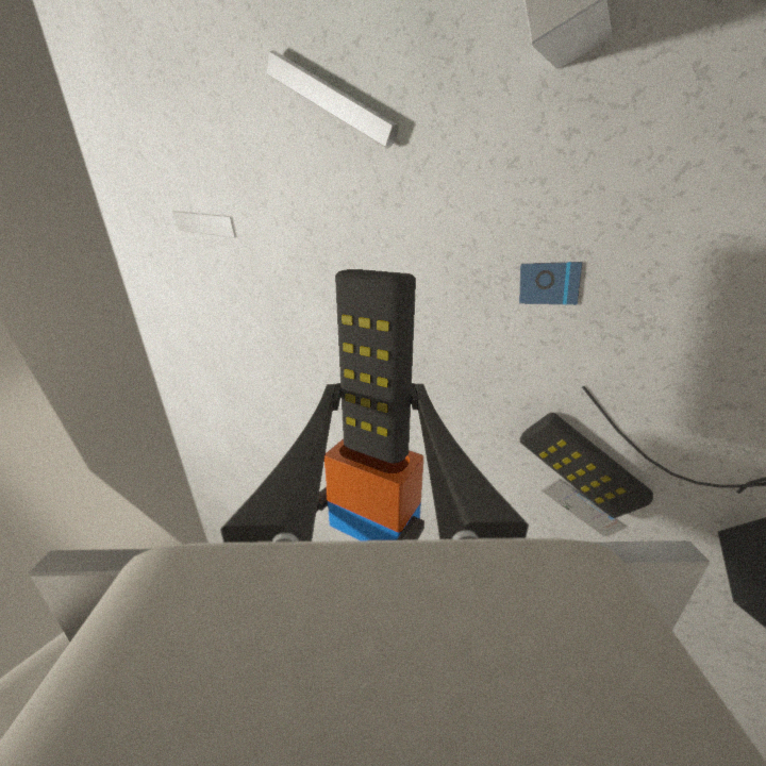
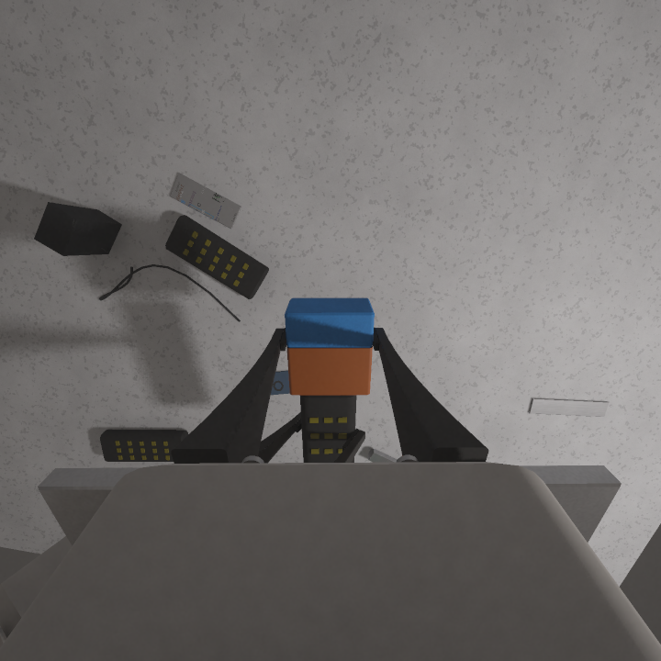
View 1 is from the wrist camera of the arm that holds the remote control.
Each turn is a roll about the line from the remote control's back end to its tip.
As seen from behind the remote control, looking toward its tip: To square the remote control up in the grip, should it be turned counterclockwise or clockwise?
Counterclockwise
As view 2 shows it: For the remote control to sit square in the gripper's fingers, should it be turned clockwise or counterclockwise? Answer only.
Clockwise
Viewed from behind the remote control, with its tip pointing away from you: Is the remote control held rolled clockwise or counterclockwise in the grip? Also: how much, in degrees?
Clockwise, 31 deg
